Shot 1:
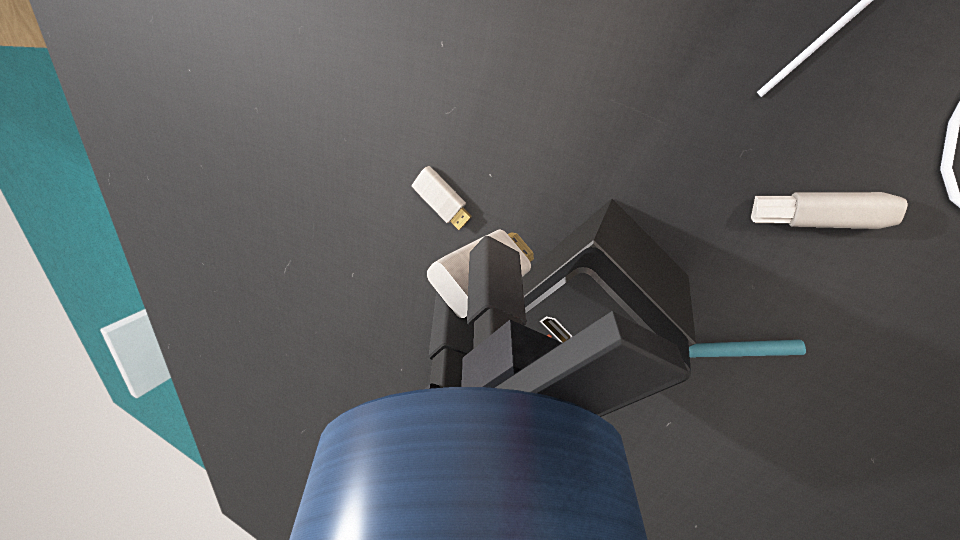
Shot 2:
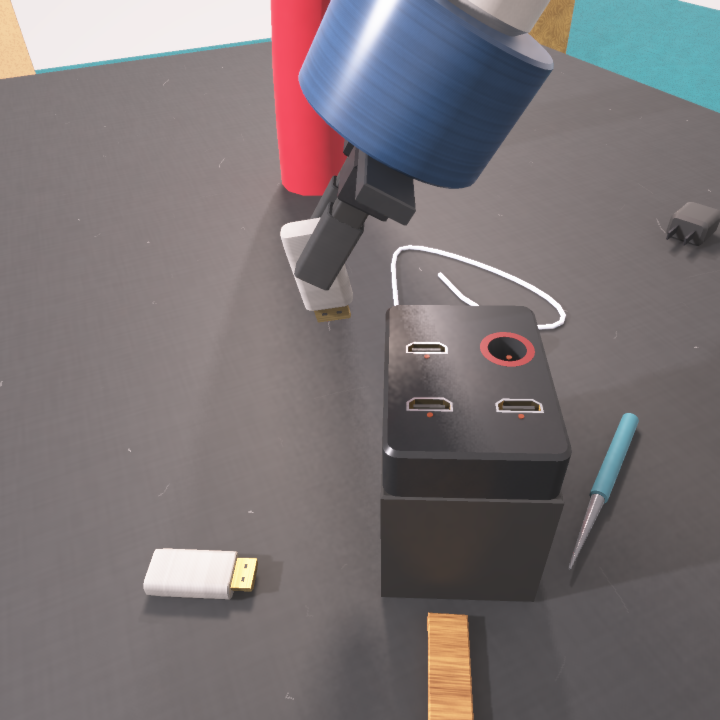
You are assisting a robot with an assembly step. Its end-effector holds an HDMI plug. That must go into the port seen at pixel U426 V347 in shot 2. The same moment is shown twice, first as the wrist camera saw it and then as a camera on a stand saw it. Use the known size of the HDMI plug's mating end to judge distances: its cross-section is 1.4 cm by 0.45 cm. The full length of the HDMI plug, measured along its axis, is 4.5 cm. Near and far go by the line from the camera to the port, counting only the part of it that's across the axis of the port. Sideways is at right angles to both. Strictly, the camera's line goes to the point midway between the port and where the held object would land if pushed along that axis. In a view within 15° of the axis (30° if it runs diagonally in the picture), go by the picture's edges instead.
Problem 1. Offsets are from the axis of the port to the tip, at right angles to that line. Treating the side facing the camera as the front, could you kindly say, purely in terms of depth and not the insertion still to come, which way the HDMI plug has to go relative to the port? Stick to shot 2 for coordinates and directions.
Toward the front
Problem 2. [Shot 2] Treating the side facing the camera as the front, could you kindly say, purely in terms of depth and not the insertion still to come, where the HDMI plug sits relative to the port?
Behind it
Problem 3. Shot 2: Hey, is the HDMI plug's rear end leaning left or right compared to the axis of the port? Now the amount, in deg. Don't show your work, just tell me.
Left, 10°
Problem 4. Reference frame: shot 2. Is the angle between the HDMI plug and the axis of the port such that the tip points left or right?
Right
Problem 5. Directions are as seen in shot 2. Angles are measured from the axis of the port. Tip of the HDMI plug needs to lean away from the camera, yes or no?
No
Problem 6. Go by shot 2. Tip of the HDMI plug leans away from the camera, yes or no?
Yes
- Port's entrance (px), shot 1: [558, 330]
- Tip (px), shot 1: [522, 245]
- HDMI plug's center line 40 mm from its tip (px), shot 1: [460, 283]
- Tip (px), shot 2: [334, 317]
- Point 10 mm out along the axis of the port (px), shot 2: [427, 327]
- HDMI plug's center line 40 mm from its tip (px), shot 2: [309, 239]
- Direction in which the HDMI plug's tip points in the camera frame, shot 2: [0.20, 0.68, 0.71]
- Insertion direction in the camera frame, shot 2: [0.02, 0.76, 0.65]
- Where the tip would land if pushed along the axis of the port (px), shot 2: [334, 320]
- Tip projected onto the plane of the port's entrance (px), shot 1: [523, 244]
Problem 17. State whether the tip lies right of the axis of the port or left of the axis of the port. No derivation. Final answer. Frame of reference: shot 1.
Left
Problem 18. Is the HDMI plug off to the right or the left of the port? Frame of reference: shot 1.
It's off to the left.
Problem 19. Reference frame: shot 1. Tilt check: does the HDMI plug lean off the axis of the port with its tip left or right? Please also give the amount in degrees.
Right, 11°
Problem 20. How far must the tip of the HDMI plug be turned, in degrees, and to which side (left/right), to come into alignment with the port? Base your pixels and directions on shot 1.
11 degrees, left
